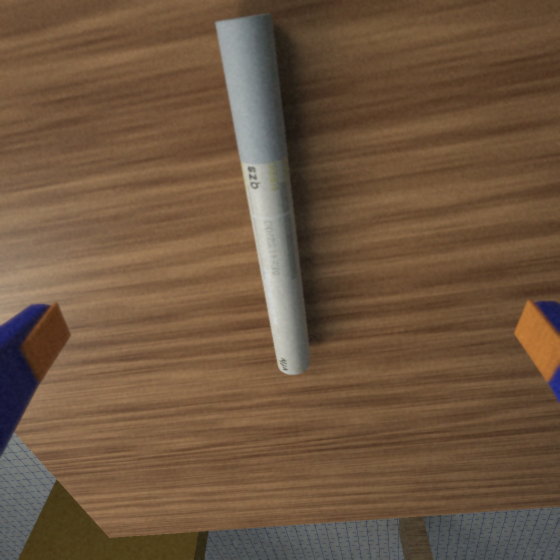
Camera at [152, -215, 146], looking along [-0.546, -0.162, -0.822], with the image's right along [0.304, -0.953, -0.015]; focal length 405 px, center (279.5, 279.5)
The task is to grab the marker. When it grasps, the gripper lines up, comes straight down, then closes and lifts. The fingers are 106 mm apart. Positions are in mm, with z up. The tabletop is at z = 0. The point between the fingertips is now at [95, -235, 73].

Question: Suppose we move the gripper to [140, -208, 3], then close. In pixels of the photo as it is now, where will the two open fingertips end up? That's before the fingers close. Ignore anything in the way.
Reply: [81, 43] and [430, 35]

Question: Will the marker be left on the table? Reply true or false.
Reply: false
